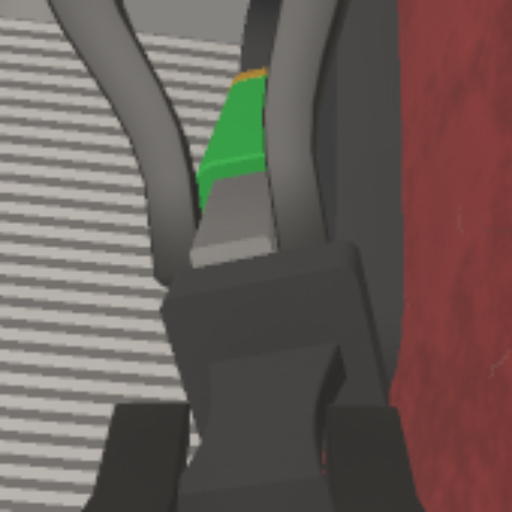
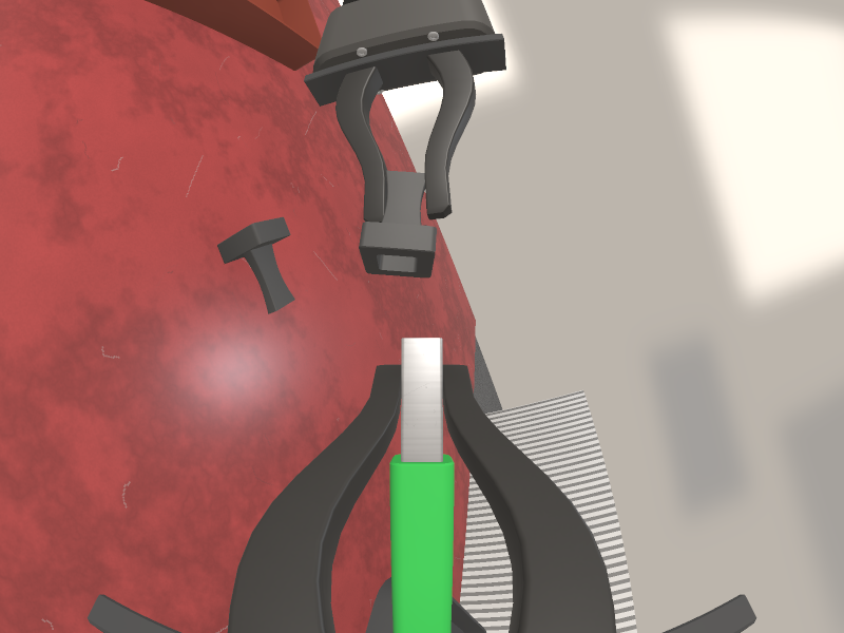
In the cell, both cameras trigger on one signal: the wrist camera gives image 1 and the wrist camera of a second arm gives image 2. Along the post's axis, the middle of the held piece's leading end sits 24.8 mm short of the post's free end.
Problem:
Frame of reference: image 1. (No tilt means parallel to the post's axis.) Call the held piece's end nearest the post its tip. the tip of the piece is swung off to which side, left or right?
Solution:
right

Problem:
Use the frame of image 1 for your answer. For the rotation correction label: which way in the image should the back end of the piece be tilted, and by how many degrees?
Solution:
Right, 3°

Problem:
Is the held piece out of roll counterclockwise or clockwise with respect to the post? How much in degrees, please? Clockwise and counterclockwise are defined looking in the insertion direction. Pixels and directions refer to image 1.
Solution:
Counterclockwise, 2°

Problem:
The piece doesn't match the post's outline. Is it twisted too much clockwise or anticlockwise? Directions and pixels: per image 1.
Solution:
anticlockwise

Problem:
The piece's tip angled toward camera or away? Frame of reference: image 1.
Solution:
toward

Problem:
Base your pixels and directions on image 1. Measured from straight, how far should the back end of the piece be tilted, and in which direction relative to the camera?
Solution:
2°, toward the camera

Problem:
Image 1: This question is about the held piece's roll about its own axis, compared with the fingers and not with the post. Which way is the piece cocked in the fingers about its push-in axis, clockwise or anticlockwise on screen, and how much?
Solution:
anticlockwise, 15°

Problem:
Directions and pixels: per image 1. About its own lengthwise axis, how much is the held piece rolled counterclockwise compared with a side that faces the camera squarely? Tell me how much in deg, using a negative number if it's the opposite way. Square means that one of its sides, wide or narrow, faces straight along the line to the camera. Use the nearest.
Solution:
24

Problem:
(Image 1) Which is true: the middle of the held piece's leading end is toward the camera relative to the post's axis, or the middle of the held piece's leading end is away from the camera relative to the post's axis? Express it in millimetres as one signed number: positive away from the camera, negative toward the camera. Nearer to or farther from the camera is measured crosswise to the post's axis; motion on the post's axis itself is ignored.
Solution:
-3.2

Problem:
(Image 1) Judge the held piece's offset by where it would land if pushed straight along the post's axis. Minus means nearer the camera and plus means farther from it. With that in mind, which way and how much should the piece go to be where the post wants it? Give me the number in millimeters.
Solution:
+3.2 mm

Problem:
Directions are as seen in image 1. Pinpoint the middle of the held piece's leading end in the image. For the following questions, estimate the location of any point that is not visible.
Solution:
[284, 338]

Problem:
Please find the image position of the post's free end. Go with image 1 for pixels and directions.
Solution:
[237, 279]

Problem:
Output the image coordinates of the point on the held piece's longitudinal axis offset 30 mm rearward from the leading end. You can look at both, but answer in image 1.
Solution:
[254, 479]

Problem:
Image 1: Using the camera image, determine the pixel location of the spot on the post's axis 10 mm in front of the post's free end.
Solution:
[231, 307]

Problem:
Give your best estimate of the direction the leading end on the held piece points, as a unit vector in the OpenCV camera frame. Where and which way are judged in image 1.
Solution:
[0.16, -0.39, 0.91]

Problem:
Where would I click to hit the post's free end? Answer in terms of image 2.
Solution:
[422, 341]

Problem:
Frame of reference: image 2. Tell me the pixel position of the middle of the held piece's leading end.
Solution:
[397, 263]

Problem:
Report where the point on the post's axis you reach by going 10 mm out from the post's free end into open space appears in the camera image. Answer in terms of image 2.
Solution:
[422, 309]

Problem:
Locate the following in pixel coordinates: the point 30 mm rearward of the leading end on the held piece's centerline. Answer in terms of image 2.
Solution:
[405, 186]

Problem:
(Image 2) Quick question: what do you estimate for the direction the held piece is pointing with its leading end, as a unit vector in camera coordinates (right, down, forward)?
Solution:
[-0.07, 0.97, -0.24]

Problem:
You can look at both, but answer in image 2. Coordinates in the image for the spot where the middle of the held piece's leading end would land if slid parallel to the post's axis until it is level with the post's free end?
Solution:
[396, 340]

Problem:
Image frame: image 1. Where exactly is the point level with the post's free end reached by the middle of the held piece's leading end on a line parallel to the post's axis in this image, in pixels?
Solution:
[288, 265]

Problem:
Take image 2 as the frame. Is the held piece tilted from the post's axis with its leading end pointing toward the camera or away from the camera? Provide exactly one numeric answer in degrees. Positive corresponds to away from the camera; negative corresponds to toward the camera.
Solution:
-1

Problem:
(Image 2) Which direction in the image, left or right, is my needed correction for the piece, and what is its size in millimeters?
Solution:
Right, 7.9 mm

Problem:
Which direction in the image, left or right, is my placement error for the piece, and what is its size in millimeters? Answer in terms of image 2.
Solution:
Left, 7.9 mm
